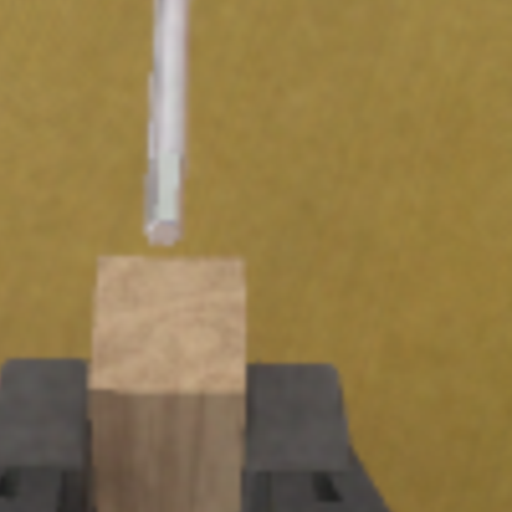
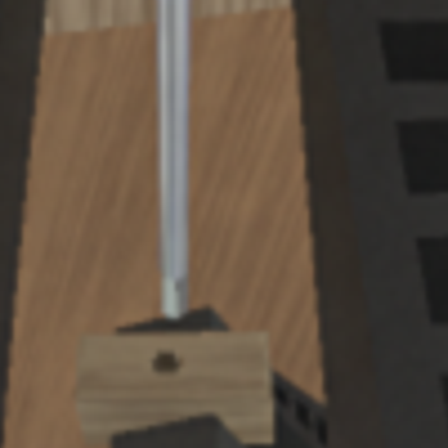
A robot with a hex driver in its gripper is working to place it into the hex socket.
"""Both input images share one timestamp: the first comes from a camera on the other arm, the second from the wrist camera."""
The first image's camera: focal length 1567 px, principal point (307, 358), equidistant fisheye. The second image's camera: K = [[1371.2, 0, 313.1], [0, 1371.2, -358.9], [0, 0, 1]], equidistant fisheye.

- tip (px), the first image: (164, 234)
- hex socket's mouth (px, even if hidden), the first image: (170, 371)
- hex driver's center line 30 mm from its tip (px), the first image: (171, 40)
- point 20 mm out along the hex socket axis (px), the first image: (174, 224)
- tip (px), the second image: (174, 308)
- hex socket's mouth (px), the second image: (166, 362)
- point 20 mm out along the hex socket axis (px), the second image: (156, 288)
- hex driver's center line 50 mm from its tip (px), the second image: (172, 71)
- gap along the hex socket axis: 16.2 mm
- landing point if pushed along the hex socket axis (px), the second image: (181, 366)
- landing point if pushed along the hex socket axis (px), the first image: (160, 355)
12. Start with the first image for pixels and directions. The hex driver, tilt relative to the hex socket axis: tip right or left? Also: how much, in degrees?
0 degrees
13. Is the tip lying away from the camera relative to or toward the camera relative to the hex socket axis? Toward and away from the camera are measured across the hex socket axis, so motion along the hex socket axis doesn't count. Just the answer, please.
toward
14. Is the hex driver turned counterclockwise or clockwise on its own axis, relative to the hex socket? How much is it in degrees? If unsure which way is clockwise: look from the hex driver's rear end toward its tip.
Hard to tell from this view: somewhere between 51 degrees clockwise and 11 degrees clockwise. I'd look again from closer, or from another side.
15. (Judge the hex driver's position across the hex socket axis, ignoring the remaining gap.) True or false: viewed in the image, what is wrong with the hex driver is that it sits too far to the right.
False
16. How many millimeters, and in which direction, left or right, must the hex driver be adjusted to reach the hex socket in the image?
1.0 mm, right
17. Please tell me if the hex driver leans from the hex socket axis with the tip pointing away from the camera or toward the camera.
away
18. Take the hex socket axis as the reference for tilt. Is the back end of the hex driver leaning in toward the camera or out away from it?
toward
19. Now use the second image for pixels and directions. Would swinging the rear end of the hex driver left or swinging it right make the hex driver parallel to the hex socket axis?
left
